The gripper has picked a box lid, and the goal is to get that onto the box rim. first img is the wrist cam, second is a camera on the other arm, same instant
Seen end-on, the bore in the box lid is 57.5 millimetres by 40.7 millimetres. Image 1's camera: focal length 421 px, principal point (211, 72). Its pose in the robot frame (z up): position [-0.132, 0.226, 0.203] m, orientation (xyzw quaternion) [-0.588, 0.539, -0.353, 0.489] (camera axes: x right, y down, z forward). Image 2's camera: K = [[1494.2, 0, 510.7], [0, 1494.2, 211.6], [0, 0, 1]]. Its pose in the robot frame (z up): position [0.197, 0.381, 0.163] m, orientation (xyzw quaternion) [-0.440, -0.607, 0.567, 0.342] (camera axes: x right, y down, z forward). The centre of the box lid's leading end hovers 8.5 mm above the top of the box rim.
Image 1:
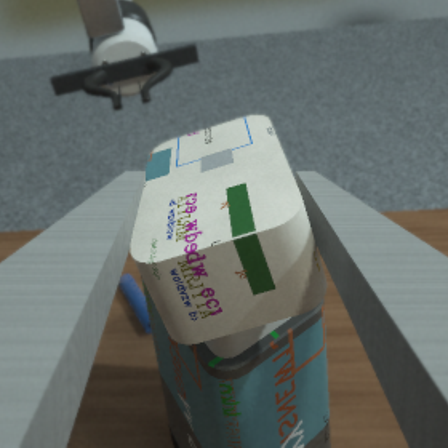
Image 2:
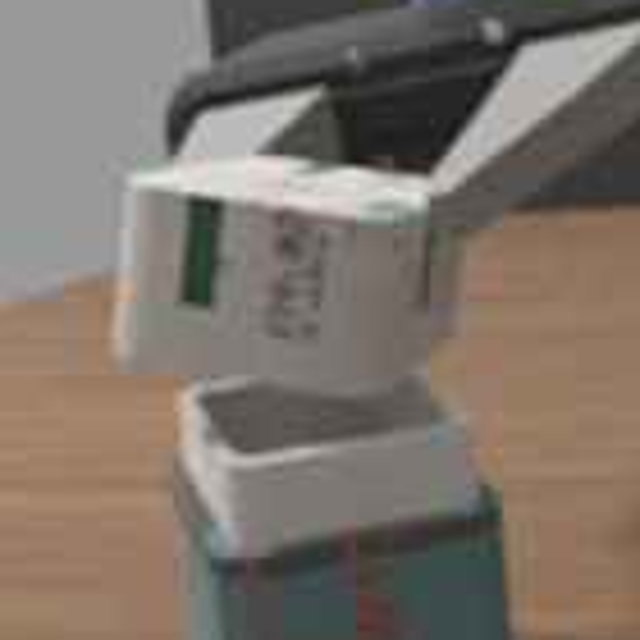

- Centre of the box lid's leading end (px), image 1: (237, 244)
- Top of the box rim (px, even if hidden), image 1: (220, 246)
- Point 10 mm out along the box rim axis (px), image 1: (217, 222)
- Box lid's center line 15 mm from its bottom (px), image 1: (223, 206)
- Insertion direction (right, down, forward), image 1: [0.11, 0.96, 0.27]
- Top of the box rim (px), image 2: (316, 406)
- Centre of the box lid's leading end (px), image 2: (297, 342)
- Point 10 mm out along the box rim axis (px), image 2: (310, 346)
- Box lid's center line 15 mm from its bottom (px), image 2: (307, 257)
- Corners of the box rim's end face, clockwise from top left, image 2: (174, 391), (386, 357), (482, 423), (224, 469)
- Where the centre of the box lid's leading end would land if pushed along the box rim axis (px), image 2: (302, 391)
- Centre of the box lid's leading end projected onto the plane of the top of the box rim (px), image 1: (239, 266)
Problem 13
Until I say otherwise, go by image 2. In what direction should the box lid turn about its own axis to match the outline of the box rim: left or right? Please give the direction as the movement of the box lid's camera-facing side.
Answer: Right
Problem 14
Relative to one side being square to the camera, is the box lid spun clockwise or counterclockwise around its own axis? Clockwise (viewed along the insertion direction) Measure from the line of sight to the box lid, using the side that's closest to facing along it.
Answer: Clockwise
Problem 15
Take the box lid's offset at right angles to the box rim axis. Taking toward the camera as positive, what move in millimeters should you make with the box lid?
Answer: 11.7 mm
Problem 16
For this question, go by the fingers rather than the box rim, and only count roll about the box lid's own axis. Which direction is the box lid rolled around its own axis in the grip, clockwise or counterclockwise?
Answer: Counterclockwise
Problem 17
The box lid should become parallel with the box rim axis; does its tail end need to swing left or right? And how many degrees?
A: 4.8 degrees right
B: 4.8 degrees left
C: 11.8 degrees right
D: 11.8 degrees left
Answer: D
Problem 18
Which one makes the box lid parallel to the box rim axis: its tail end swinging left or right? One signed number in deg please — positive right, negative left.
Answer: -11.8
